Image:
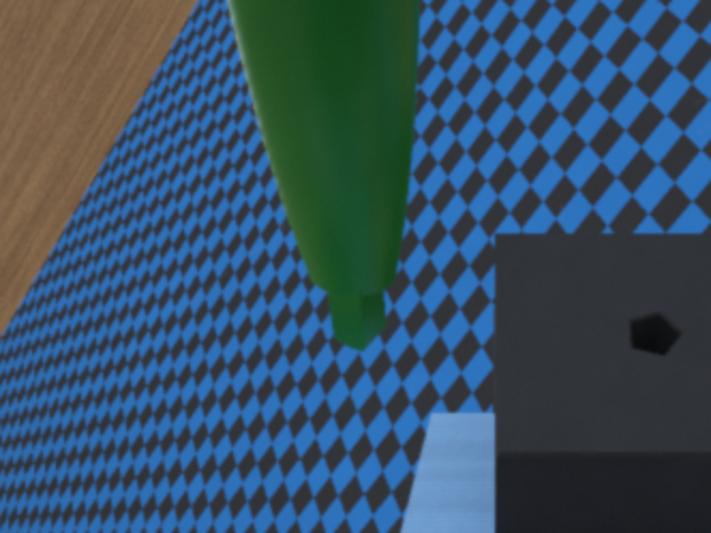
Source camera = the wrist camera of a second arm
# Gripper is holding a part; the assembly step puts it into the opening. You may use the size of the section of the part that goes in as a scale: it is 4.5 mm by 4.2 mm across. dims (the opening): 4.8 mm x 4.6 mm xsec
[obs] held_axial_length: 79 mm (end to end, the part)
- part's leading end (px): (359,342)
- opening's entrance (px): (654,333)
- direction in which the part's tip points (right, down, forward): [-0.04, 0.42, 0.91]
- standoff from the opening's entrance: 7 mm
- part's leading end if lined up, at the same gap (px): (664,284)
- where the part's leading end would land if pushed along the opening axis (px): (366,389)
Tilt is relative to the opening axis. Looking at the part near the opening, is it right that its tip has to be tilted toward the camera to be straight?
Yes
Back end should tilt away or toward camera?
away
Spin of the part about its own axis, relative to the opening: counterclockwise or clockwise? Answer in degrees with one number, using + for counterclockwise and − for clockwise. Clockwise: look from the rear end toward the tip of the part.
-1
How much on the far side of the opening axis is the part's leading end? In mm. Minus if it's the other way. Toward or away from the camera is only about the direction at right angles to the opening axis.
-7
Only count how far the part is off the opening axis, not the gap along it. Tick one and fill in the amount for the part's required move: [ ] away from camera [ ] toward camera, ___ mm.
Away from camera, 7 mm
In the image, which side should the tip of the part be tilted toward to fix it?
Right
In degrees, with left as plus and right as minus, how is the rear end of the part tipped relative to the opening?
-3°
